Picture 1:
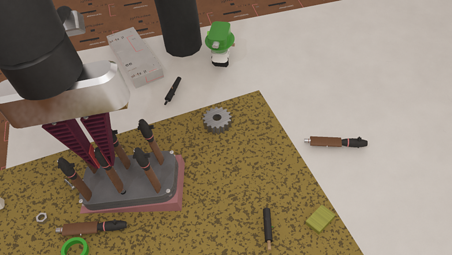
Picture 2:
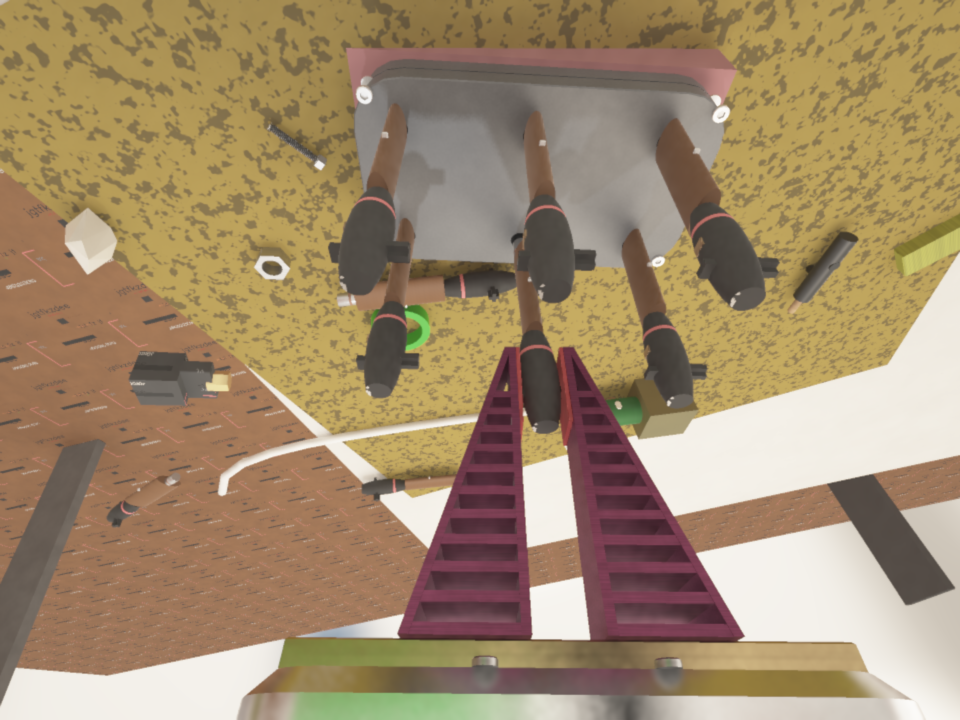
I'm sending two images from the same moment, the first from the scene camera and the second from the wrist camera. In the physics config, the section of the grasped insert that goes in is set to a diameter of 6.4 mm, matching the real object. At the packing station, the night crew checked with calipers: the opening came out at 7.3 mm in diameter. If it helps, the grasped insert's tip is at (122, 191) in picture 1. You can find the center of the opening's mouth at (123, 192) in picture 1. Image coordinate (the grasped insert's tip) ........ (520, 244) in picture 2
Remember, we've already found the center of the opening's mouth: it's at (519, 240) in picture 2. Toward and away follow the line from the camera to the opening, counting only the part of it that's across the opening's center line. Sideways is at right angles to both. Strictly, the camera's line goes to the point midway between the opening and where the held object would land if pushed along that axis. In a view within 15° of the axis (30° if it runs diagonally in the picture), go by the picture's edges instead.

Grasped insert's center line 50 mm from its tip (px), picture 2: (532, 334)
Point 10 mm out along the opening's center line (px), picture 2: (520, 255)
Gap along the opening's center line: 2.3 mm
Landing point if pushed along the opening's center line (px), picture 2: (520, 240)
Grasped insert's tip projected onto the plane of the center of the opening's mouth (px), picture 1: (123, 192)
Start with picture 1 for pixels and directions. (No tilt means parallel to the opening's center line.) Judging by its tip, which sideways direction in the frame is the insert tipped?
Left
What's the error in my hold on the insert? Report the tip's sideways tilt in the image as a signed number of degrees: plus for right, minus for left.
-2°
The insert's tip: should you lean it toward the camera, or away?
toward
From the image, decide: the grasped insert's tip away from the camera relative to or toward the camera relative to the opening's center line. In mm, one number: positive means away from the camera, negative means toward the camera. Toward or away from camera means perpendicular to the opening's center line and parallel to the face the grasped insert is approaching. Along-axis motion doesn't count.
-0.4
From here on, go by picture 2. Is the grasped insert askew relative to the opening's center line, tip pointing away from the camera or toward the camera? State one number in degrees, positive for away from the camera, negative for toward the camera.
-1
